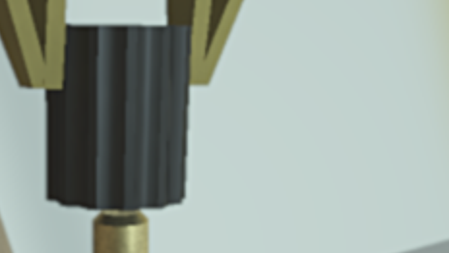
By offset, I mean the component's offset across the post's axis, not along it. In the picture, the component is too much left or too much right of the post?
Too much left

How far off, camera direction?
3.9 mm too close to the camera.
